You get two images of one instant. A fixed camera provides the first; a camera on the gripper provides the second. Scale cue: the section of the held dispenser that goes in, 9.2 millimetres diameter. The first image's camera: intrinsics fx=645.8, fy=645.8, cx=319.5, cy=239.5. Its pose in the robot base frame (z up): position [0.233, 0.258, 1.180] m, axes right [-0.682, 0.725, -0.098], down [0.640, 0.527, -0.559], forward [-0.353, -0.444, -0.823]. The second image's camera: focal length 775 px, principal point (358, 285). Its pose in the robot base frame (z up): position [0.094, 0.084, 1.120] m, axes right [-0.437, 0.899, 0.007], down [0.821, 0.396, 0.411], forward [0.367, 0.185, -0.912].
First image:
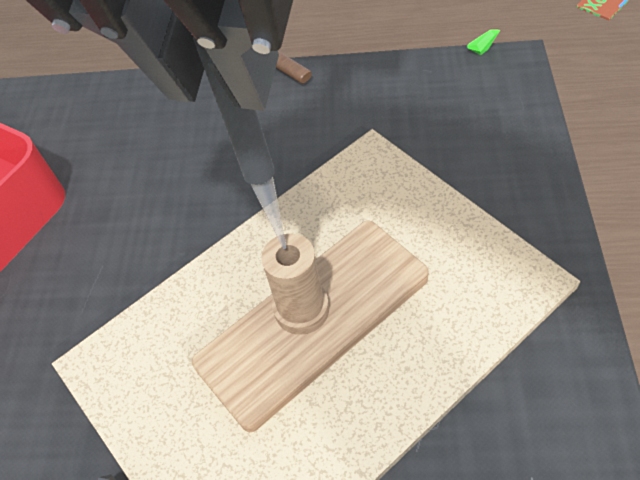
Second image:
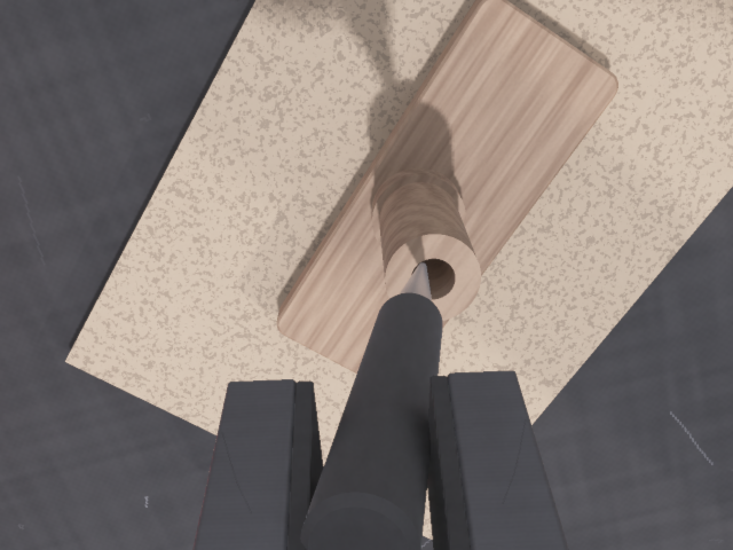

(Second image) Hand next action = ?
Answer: Tilt the held dispenser's rear end 6.2° right and 9.6° farther from the camera, pivoting on its tip. Move the held dispenser 0.17 cm right and 0.39 cm farther from the camera. Then push it straight in.
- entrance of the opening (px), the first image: (287, 255)
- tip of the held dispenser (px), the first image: (284, 247)
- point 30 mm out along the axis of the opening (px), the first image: (276, 212)
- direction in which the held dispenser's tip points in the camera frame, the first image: [0.19, 0.68, 0.70]
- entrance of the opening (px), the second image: (433, 279)
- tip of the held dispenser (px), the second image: (422, 266)
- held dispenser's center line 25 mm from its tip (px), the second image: (415, 298)
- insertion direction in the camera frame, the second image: [-0.01, -0.41, 0.91]
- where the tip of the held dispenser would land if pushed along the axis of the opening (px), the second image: (422, 266)
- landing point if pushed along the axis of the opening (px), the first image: (284, 247)
